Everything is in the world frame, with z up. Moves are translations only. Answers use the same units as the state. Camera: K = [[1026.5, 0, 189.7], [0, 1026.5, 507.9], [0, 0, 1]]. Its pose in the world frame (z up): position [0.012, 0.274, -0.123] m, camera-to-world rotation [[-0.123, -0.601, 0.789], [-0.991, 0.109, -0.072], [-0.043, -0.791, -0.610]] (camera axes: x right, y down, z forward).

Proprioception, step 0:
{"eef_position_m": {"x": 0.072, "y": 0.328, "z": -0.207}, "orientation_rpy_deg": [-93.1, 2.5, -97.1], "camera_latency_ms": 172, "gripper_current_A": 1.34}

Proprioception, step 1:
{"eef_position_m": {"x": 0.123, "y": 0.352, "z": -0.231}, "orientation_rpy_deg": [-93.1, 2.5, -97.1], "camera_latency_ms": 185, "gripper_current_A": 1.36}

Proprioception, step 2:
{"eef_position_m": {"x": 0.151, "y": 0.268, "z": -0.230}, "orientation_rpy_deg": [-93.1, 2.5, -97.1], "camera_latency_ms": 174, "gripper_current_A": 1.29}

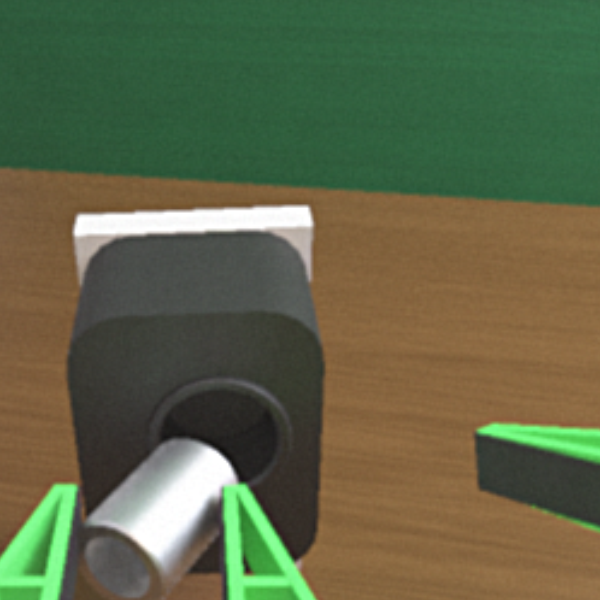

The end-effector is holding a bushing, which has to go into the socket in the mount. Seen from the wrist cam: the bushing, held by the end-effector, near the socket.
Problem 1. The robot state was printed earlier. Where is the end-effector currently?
{"x": 0.151, "y": 0.268, "z": -0.230}
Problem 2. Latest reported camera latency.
174 ms
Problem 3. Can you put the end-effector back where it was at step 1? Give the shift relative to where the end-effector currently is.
{"x": -0.028, "y": 0.084, "z": -0.001}
